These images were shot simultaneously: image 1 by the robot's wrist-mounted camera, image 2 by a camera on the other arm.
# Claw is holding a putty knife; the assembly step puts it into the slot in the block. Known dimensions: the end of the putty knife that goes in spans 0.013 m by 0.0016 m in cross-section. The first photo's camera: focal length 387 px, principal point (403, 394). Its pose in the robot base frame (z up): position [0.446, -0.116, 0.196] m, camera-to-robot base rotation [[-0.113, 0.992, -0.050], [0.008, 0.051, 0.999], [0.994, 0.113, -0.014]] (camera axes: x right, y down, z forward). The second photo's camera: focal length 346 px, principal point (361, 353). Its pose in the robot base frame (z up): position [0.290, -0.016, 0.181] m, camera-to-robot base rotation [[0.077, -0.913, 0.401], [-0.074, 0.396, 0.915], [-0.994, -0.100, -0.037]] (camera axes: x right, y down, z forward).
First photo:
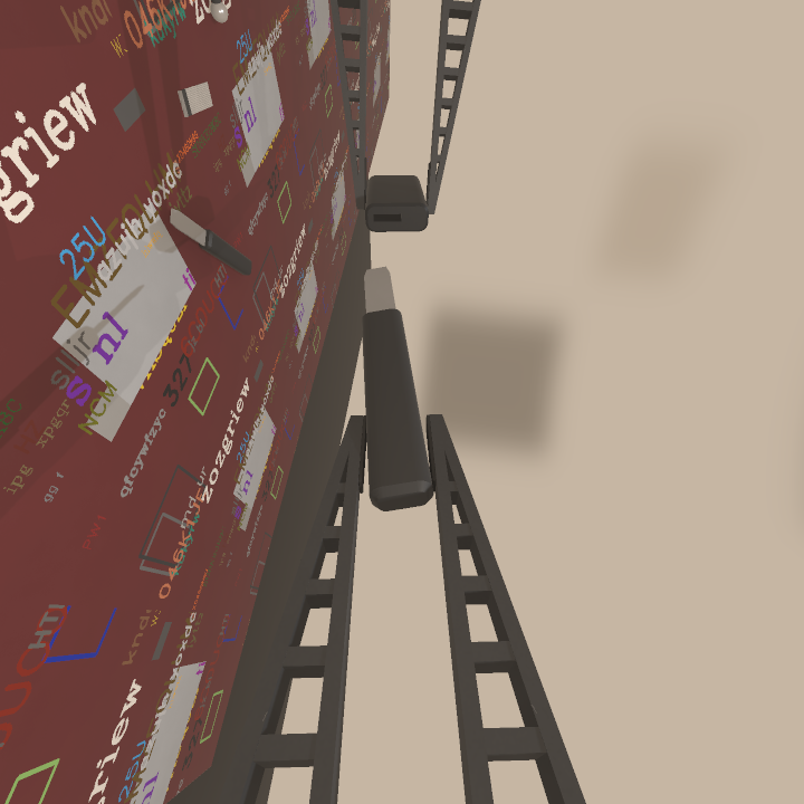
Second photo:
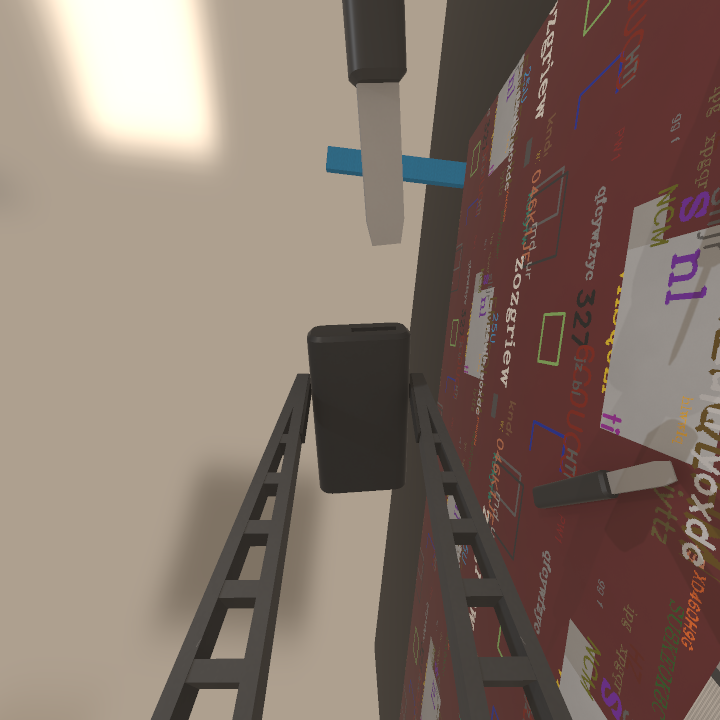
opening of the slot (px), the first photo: (387, 218)
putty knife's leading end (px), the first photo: (376, 268)
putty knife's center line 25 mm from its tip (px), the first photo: (379, 293)
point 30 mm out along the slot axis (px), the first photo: (388, 238)
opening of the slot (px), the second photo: (374, 328)
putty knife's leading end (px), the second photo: (386, 244)
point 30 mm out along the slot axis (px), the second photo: (373, 232)
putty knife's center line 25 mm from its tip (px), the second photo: (382, 164)
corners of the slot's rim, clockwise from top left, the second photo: (351, 328), (396, 326), (398, 329), (351, 331)
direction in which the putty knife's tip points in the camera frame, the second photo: [0.08, 0.94, 0.34]
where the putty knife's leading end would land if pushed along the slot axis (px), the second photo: (386, 313)
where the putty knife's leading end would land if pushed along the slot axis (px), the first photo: (376, 250)
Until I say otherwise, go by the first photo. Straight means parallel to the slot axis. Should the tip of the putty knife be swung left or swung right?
It should be swung right.
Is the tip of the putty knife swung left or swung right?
It's swung left.
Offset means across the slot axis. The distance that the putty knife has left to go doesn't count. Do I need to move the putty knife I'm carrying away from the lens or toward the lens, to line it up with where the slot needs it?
I need to move it toward the lens.
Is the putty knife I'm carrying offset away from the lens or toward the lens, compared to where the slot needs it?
It's offset away from the lens.
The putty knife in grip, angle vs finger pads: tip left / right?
left
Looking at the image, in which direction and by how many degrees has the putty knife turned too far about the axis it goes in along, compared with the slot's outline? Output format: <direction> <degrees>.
counterclockwise 8
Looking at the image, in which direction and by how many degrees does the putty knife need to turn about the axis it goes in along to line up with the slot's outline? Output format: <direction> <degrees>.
clockwise 8
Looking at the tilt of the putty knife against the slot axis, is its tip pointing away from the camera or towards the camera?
towards
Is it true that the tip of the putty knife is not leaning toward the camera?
No
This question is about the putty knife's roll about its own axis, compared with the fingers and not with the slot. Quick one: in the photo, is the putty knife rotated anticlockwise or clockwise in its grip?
It's rotated anticlockwise in its grip.
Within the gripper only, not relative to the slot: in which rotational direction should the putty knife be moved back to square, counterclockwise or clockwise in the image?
Clockwise
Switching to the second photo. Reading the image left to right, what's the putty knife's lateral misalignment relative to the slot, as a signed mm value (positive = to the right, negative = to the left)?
+4.2 mm
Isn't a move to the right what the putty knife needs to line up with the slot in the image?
No
